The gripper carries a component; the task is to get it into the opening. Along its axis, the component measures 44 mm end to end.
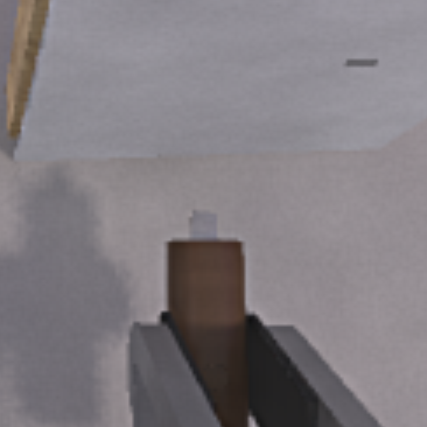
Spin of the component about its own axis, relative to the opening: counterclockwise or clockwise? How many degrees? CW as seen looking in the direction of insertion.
Unclear from this view: probably between 46° clockwise and 15° counterclockwise. I'd look again from closer, or from another side.
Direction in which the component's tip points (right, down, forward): [0.02, -0.98, 0.21]
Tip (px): x=203, y=212
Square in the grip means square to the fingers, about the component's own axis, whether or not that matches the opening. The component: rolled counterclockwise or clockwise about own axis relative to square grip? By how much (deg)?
Unclear from this view: probably between 15° clockwise and 46° counterclockwise. A closer look or another angle would help.
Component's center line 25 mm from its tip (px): x=207, y=375
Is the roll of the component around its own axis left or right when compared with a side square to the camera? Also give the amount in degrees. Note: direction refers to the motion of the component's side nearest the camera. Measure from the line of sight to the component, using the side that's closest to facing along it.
Hard to tell from this view: somewhere between 31° left and 30° right. A closer look or another angle would help.
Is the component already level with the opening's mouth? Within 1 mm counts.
No
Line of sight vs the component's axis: 82°
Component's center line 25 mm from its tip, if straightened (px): x=218, y=375
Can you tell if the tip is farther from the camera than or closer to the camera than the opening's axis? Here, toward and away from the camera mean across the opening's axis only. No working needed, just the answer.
Farther
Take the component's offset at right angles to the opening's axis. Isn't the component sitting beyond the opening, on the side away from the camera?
Yes
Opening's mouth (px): x=361, y=63
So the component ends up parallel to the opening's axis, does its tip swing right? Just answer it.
No
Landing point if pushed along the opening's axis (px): x=194, y=109
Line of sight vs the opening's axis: 74°
